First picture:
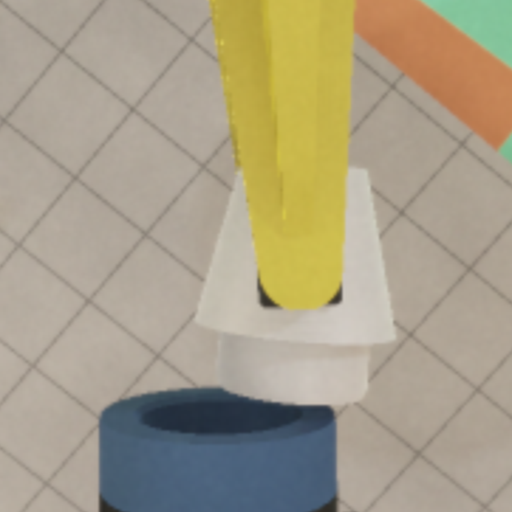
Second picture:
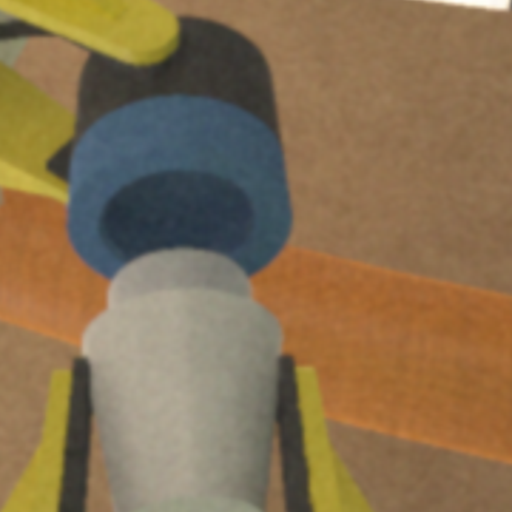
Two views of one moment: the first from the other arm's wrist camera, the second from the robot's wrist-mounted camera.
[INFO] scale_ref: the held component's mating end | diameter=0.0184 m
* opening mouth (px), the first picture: (217, 412)
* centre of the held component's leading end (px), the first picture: (290, 389)
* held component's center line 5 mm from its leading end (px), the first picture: (293, 347)
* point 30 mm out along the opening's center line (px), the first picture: (215, 166)
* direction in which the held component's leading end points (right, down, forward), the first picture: [-0.08, 0.98, -0.16]
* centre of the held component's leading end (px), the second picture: (179, 287)
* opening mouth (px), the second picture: (179, 225)
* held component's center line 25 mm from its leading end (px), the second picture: (190, 502)
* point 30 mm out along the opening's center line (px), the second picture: (186, 473)
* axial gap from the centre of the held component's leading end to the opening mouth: 2.6 mm
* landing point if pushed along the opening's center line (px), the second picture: (178, 269)
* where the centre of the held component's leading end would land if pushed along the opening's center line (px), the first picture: (290, 412)
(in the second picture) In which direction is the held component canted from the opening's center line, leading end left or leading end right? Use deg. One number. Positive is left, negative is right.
1
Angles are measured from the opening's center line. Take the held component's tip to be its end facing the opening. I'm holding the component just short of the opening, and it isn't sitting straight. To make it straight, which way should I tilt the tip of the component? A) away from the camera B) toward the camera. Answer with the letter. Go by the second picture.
A
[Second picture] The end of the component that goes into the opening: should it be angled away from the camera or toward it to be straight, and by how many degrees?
Away from the camera, 5°
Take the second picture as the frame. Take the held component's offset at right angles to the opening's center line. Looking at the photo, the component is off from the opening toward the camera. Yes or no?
No
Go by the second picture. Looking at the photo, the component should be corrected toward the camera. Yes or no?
Yes
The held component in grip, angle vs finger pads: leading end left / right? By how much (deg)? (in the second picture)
left, 2°
